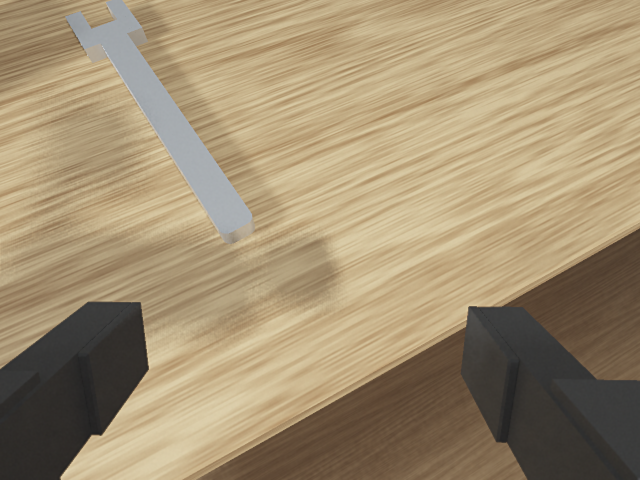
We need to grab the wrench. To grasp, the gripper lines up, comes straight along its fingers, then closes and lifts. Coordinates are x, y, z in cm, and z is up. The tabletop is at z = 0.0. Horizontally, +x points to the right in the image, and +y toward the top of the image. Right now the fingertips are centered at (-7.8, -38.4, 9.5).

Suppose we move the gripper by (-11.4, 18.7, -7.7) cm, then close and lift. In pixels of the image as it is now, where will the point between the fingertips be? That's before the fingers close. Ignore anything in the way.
(139, 88)

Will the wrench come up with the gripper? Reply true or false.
false
